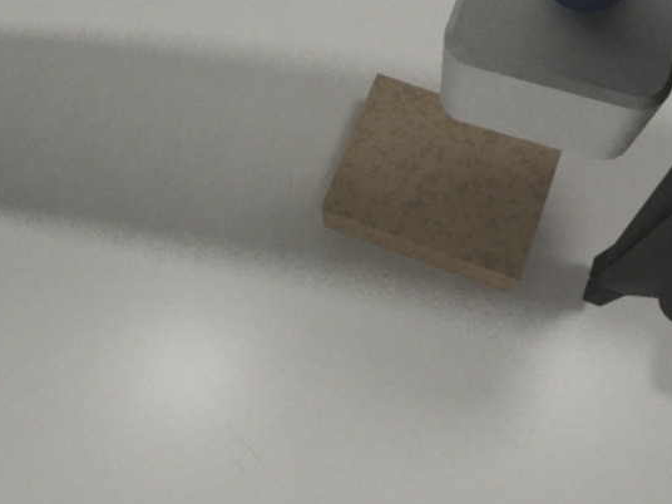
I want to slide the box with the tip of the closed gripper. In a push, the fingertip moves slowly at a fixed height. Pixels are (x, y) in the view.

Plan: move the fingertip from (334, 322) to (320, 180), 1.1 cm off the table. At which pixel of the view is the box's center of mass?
(441, 182)

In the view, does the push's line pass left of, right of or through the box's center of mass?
Left of it

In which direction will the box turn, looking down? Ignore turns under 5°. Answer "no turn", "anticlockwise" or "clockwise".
clockwise
